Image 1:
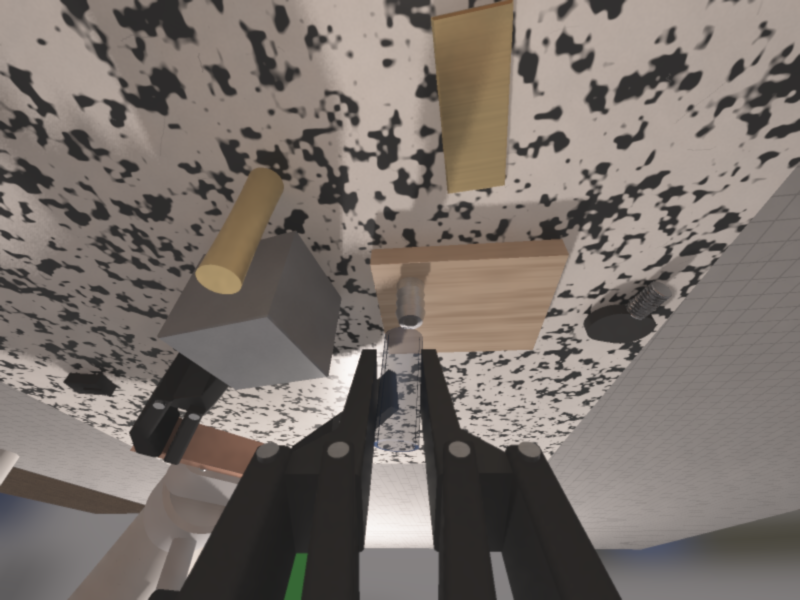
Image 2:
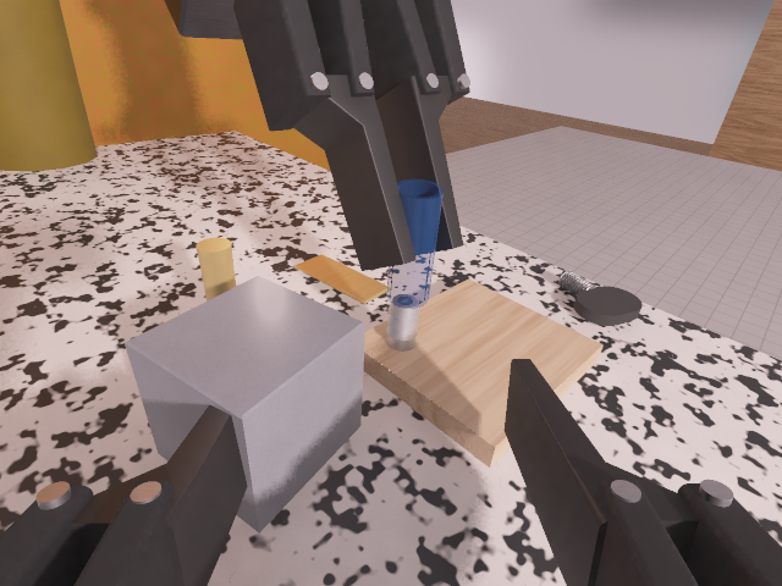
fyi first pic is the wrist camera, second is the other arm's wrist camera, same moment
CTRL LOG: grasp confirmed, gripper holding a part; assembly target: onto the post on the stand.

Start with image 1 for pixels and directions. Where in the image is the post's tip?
(410, 322)
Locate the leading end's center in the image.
(403, 336)
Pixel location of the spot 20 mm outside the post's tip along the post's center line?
(410, 366)
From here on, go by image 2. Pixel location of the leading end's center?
(407, 296)
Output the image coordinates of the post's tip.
(405, 300)
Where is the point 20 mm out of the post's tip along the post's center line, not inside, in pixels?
(409, 252)
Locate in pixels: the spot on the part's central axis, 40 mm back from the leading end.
(418, 192)
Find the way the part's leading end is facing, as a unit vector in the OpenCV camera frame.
[-0.06, 0.81, 0.59]
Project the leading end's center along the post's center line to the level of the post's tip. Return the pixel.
(406, 307)
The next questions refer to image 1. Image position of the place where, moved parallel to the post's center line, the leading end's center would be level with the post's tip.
(404, 327)
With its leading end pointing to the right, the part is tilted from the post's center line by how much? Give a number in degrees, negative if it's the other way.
3.0
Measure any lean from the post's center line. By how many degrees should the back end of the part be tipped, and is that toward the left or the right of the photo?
3.0°, toward the right.
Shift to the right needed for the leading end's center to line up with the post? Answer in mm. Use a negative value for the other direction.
2.6
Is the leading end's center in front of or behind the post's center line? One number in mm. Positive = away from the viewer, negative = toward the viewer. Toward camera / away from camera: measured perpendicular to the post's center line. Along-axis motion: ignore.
3.6
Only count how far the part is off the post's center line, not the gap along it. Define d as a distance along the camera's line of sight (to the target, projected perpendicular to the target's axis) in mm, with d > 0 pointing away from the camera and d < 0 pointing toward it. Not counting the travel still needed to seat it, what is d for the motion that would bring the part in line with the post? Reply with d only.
-3.6
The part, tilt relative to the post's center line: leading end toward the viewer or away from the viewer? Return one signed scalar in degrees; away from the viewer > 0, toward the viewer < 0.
-3.2
